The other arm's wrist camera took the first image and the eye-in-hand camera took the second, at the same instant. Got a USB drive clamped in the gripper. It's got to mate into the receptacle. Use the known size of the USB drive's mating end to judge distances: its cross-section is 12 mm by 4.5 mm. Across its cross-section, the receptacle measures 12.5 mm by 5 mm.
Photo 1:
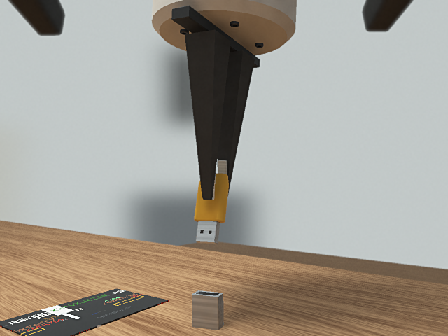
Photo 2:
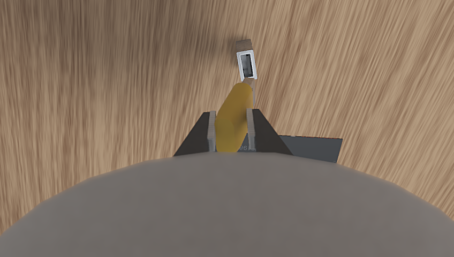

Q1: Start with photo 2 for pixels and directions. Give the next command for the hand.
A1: Swing the USB drive's tail end 17° to the right, pivoting on its tip. Turn it 6° anticlockwise, as seen from its tail end. Then guide it straight in.
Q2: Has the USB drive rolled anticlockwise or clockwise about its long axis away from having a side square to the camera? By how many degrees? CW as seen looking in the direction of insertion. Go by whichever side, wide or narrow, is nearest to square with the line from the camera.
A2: 27° anticlockwise
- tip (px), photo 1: (206,242)
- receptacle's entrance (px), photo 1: (207,293)
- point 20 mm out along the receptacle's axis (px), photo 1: (207,257)
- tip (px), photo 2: (250,89)
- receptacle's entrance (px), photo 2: (247,65)
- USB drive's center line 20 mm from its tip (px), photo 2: (238,111)
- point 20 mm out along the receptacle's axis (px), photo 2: (249,82)
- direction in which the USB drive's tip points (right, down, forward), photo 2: [0.28, -0.52, 0.81]
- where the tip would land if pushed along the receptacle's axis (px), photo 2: (247,66)
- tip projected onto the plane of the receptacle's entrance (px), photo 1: (207,293)
